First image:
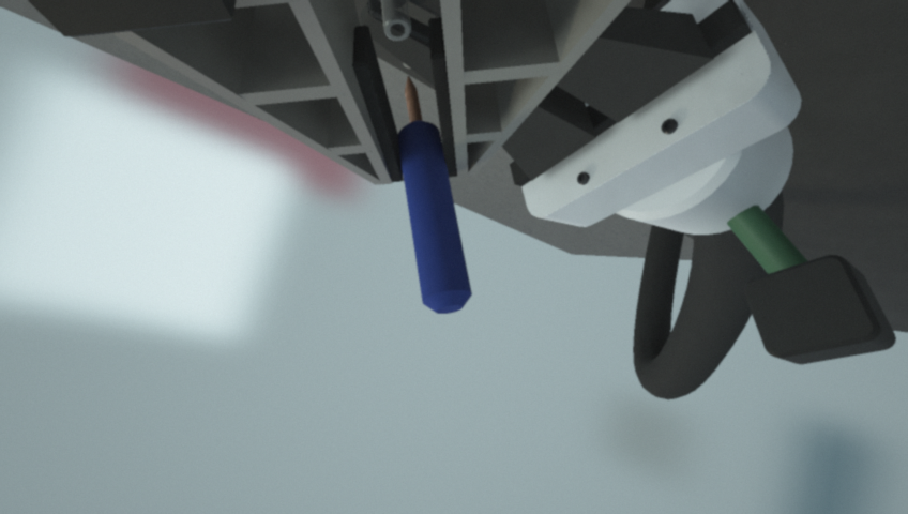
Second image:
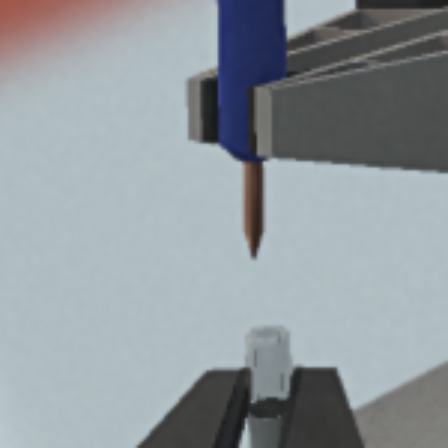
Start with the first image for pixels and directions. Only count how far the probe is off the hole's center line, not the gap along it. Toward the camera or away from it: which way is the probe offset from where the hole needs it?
Away
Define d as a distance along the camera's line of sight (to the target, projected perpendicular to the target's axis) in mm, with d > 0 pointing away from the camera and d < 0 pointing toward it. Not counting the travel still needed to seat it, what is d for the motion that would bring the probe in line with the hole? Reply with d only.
-2.3
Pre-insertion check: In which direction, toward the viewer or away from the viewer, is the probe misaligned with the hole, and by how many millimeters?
Away from the viewer, 2.3 mm
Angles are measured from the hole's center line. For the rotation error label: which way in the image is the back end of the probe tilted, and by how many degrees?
Right, 3°
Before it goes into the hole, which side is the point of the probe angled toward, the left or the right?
It's angled toward the left.
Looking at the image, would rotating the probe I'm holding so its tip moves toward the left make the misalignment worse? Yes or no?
Yes
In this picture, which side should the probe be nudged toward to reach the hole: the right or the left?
It should be nudged toward the left.
